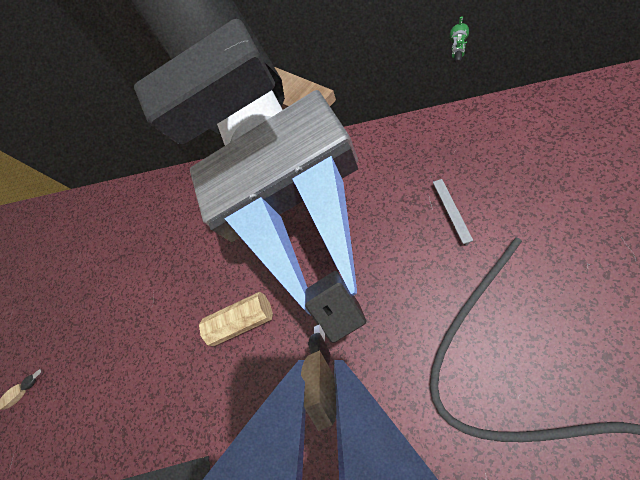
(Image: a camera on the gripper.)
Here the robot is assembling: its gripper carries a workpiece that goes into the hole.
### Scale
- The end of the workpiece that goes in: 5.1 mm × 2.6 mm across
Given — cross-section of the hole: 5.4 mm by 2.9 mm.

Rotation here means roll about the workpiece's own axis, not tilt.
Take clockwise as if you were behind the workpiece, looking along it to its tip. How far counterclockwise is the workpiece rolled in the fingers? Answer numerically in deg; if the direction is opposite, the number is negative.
26.4

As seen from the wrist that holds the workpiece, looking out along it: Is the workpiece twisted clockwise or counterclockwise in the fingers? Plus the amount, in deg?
counterclockwise, 26.4°

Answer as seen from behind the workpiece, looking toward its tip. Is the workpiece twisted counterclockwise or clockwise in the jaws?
counterclockwise

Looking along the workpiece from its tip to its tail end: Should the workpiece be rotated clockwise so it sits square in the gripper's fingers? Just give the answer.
no
